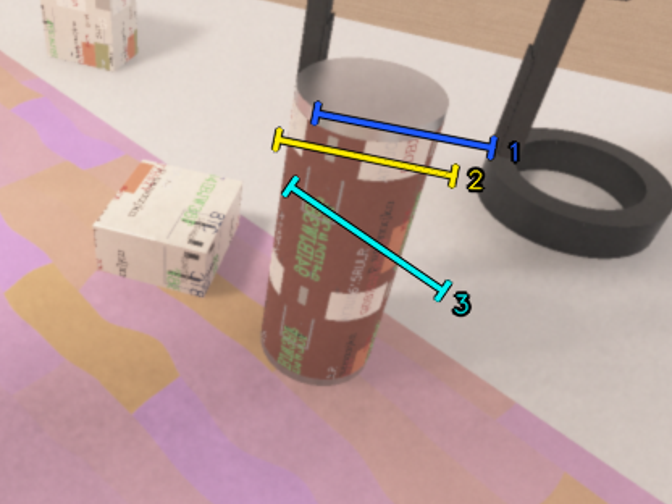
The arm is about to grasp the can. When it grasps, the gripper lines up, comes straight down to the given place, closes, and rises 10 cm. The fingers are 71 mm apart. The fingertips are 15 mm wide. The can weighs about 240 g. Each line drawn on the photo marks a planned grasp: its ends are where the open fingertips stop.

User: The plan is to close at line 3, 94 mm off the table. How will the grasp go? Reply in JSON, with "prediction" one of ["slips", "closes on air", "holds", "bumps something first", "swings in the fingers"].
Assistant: {"prediction": "bumps something first"}
